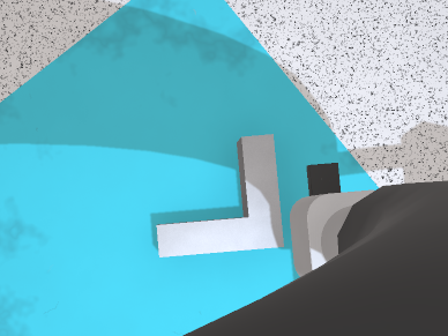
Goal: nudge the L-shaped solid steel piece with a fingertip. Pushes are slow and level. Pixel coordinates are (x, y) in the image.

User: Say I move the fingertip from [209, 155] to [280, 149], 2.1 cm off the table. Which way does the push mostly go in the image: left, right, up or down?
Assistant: right

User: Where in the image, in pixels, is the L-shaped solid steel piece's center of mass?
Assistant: [234, 212]

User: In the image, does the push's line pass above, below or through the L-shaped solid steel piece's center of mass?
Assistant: Above it

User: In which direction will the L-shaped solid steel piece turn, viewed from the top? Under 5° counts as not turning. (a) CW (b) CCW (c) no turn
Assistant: a
